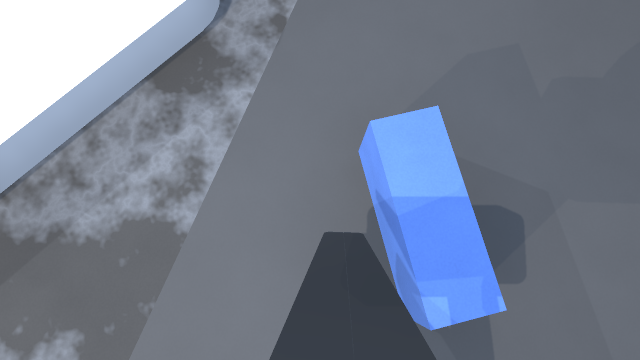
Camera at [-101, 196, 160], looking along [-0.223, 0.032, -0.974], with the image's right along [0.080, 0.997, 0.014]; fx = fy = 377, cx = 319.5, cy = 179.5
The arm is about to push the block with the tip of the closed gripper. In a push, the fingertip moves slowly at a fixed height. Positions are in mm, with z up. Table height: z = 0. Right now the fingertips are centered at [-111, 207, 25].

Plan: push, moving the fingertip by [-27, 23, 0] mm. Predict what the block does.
It slides, and turns clockwise by about 10° (seen from above).

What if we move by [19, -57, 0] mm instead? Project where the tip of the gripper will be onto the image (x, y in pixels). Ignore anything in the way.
[180, 305]

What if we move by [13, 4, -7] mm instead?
[355, 271]
